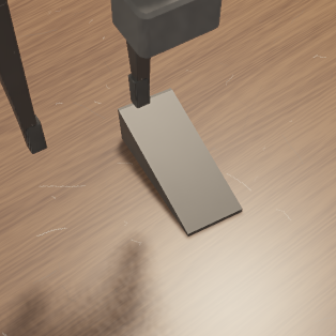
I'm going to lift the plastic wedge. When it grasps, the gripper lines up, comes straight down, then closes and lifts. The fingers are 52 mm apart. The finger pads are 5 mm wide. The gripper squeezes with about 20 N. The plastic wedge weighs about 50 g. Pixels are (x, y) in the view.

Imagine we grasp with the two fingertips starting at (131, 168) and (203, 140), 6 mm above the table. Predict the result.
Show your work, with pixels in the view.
Way in: clear.
The fingers overlap it by 14 mm from their tips.
Width at the pads: 38 mm
Once gripped, the pads press on it head-on.
Weight: about 50 g
Center of mass: (170, 151), 1 mm horizontally from the middle of where it's gripped
The pads can hold that.
Answer: It's held firmly, and lifts cleanly.
